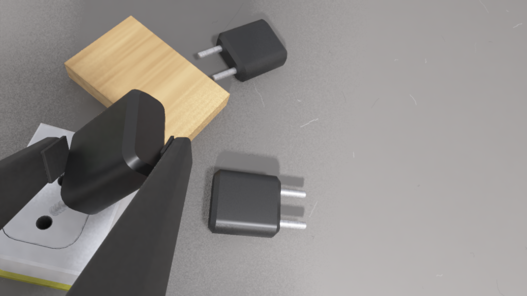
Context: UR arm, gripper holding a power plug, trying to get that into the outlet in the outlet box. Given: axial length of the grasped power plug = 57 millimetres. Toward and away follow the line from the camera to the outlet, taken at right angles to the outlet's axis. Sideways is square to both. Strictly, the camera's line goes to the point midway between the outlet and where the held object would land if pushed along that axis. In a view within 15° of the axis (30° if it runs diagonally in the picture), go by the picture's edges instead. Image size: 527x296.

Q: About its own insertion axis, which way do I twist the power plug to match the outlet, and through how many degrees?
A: Clockwise, through 11.9 degrees.

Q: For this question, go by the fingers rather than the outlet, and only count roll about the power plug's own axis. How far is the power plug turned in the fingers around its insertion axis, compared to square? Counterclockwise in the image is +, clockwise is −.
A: 12.7°

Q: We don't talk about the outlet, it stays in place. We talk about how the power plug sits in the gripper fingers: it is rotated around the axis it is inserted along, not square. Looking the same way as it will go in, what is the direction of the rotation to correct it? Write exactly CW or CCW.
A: CW

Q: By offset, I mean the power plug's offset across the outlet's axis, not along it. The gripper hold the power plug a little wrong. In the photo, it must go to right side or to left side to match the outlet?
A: Left side

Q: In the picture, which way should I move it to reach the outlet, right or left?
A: left

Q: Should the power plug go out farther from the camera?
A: No

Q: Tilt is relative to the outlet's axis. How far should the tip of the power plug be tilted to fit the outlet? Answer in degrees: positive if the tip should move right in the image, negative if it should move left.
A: +36.8°

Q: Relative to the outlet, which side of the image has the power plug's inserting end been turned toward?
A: Left

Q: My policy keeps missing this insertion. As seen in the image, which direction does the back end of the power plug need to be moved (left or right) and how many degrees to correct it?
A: Left, 36.8 degrees
